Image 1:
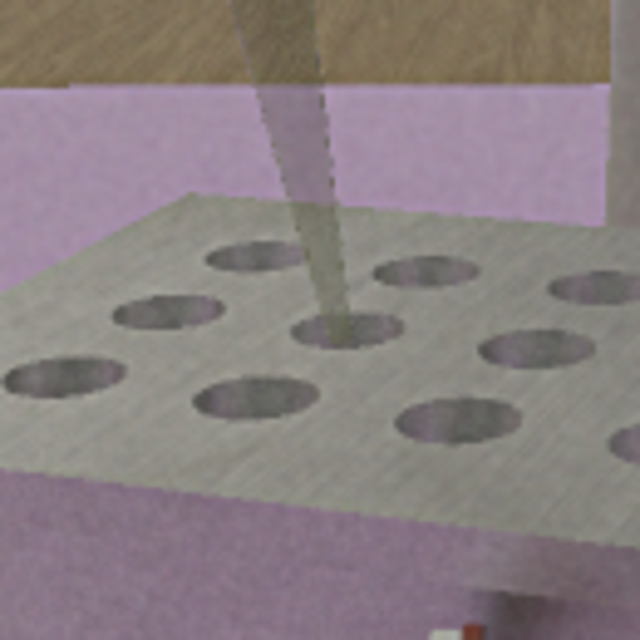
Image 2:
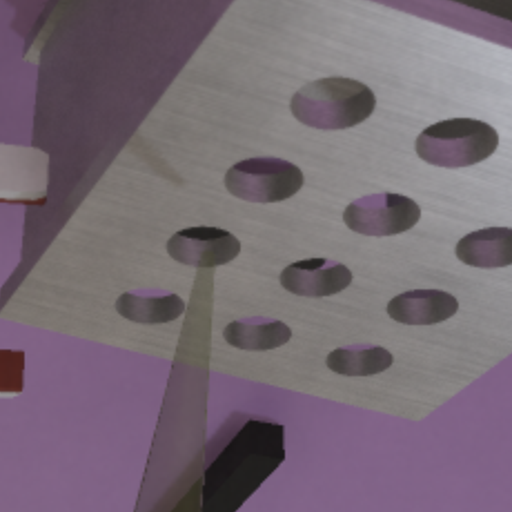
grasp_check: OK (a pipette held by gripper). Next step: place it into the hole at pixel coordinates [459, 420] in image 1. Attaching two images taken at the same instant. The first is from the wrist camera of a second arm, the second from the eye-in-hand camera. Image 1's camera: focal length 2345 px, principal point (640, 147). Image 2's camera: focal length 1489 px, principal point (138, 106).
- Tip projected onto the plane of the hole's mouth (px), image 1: (344, 424)
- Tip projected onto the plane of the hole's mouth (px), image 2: (208, 210)
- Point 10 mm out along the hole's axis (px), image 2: (203, 306)
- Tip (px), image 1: (340, 338)
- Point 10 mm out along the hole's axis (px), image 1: (456, 305)
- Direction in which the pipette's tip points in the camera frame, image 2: [0.15, -0.68, 0.72]
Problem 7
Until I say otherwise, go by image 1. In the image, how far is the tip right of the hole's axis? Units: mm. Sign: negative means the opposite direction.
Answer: -9.5
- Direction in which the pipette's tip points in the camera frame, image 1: [0.13, 0.92, 0.38]
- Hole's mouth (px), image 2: (203, 247)
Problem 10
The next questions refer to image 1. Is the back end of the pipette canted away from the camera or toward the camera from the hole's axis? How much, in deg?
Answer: Toward, 7 degrees
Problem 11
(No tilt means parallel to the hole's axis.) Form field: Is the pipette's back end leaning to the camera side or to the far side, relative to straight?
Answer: The back end leans 7° to the camera side.
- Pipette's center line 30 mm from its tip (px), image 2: (179, 438)
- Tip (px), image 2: (208, 255)
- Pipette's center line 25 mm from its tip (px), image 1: (282, 54)
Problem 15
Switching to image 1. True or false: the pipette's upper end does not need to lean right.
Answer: false
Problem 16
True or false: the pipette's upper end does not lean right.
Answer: true
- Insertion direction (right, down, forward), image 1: [0.01, 0.97, 0.25]
